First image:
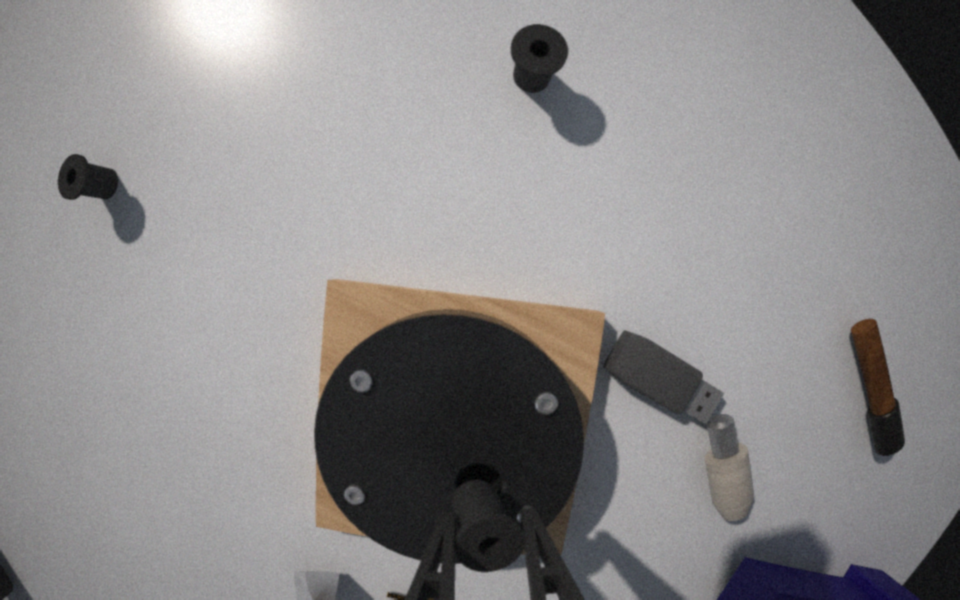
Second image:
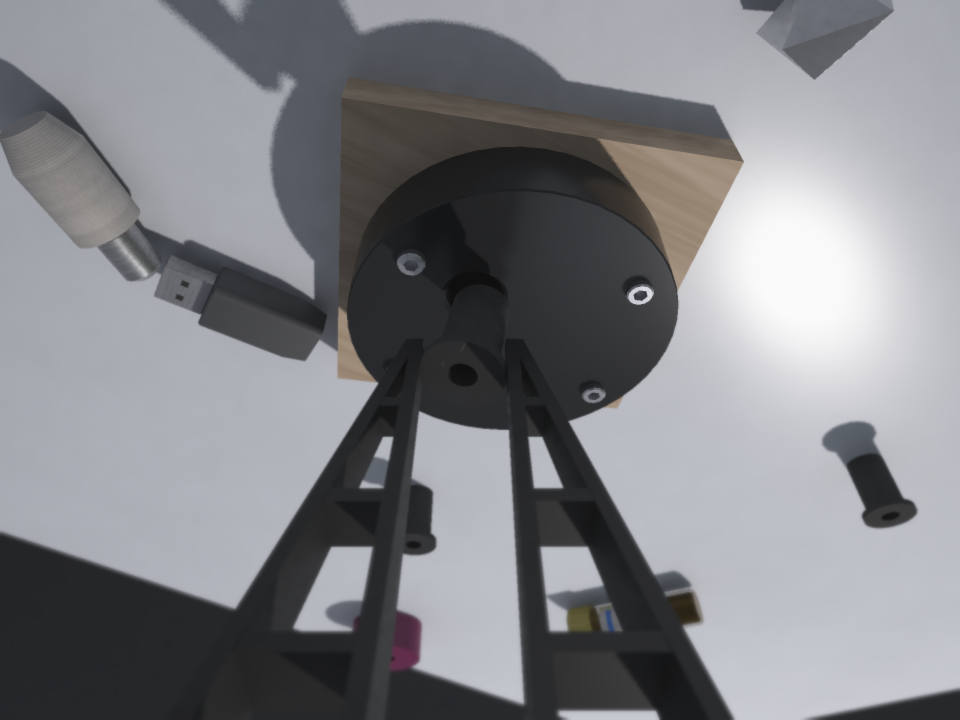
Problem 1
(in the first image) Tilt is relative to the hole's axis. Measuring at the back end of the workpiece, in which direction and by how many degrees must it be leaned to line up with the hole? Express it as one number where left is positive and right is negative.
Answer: +10°

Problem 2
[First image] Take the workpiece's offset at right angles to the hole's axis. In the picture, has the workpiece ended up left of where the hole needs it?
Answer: Yes

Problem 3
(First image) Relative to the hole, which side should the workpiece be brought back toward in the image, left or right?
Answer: Right

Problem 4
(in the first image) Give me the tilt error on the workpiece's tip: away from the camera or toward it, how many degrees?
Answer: Toward the camera, 6°

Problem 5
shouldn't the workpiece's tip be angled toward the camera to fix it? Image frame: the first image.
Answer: no

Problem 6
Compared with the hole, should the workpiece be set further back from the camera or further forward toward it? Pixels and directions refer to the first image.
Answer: Further forward

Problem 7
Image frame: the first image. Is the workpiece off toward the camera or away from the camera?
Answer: away from the camera

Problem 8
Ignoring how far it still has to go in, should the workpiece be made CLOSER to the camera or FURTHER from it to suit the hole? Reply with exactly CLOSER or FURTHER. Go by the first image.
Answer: CLOSER
